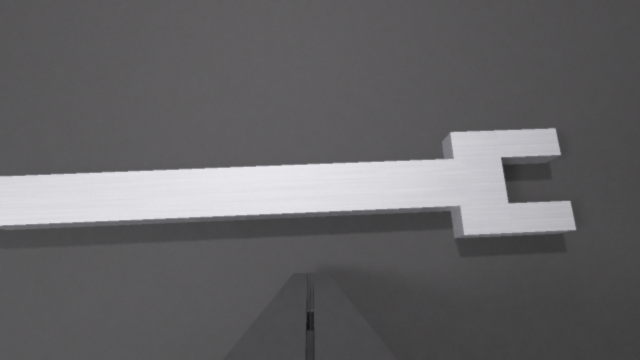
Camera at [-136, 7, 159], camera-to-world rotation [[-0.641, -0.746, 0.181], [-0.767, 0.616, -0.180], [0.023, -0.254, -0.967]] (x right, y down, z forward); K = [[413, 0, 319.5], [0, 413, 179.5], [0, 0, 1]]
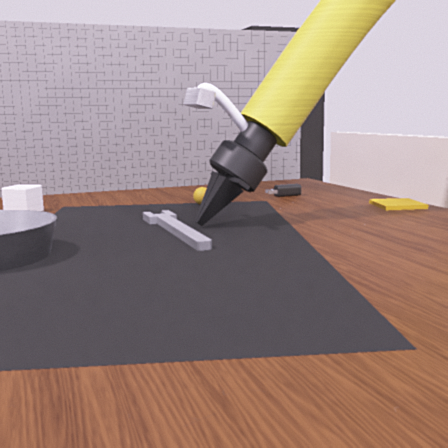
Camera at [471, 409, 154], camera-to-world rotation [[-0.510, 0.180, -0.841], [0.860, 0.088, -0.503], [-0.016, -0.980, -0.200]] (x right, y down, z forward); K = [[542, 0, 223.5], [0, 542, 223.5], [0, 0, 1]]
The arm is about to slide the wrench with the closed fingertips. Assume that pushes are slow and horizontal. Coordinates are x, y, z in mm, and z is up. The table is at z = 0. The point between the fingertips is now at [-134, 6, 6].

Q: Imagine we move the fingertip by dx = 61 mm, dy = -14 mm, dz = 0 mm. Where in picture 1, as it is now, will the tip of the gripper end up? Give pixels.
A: [237, 135]

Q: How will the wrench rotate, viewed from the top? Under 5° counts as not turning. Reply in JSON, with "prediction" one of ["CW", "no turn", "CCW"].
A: {"prediction": "CW"}

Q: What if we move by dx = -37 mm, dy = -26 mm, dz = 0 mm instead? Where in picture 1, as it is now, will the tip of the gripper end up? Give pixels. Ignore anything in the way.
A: [434, 315]
